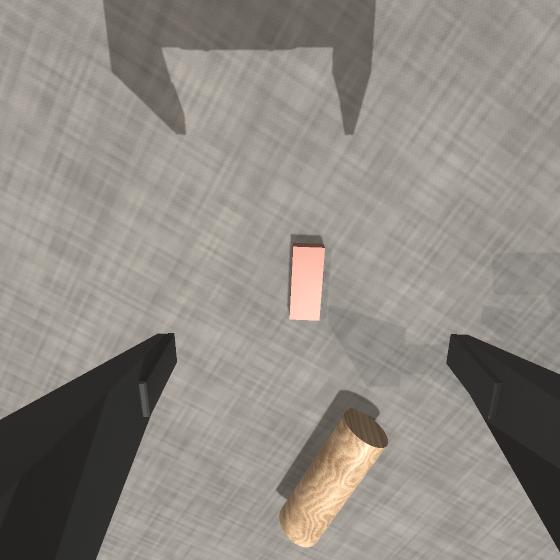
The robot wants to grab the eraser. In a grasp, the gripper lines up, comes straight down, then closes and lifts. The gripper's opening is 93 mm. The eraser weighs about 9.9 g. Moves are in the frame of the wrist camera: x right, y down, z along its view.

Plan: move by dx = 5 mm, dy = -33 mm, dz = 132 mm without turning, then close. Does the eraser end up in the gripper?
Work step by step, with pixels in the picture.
Open fingertips: (235, 266) and (372, 266)
Their height above the table: 6 mm
Way in: clear.
The fingers overlap it by 5 mm from their tips.
Width at the pads: 20 mm
Once gripped, the pads press on it head-on.
Weight: about 9.9 g
Center of mass: (306, 282), 11 mm horizontally from the middle of where it's gripped
The pads can hold that.
Answer: Yes.
